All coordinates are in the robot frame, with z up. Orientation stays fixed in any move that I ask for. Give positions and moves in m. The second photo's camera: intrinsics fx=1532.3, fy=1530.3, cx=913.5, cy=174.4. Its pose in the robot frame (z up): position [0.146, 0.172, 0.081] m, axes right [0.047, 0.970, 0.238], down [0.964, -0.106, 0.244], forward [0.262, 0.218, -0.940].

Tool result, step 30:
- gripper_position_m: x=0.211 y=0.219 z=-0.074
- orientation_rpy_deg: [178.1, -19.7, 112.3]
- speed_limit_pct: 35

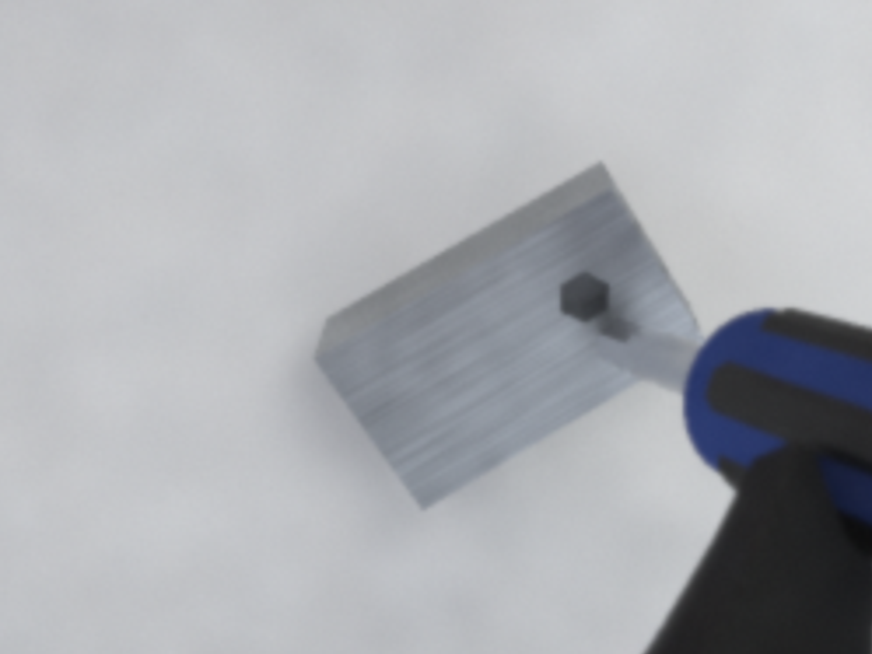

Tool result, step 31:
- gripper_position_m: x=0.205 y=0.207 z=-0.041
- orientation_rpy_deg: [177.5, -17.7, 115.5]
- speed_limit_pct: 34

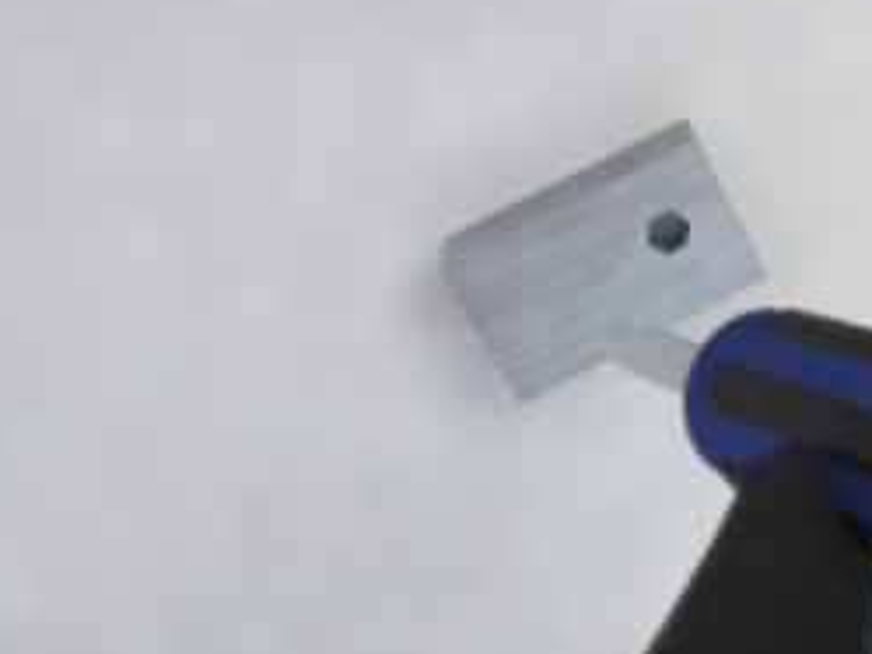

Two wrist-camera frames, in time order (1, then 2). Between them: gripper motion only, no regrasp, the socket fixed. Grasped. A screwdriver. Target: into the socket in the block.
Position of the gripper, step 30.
x=0.211 y=0.219 z=-0.074

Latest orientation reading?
[177.5, -17.7, 115.5]

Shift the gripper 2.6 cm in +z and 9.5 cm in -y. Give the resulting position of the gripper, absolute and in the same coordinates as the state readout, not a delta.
x=0.205 y=0.112 z=-0.015
